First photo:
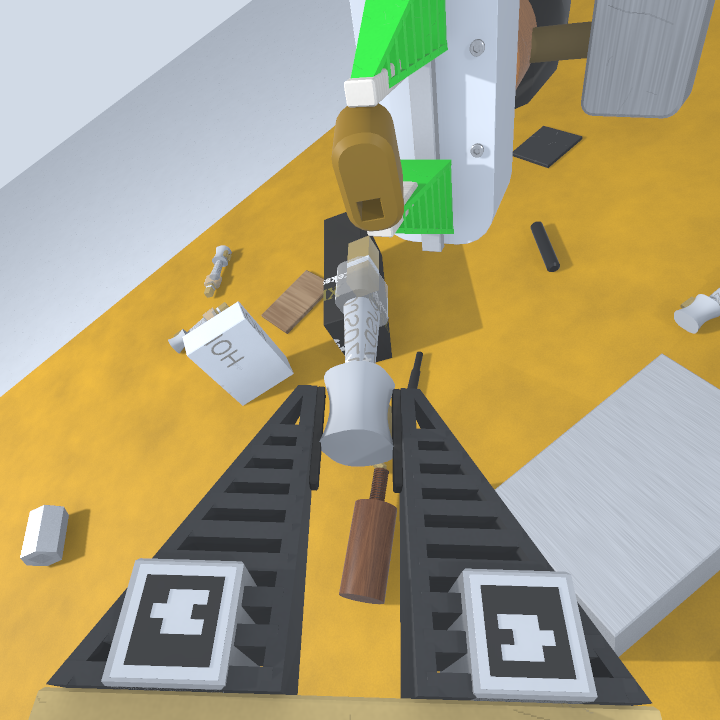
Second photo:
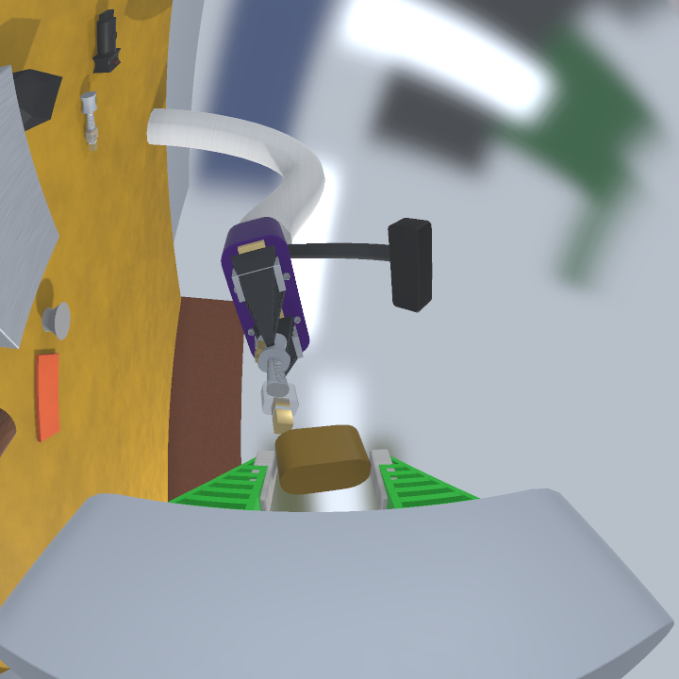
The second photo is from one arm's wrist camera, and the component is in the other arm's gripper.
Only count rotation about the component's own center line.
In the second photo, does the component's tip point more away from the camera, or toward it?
toward
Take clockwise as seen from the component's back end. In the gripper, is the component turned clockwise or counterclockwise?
counterclockwise
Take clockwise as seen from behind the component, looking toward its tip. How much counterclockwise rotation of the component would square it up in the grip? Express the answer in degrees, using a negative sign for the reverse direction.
-29
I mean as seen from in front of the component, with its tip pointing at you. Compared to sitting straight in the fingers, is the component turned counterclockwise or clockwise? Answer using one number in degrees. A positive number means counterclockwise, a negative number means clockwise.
-29
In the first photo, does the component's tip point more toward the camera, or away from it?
away
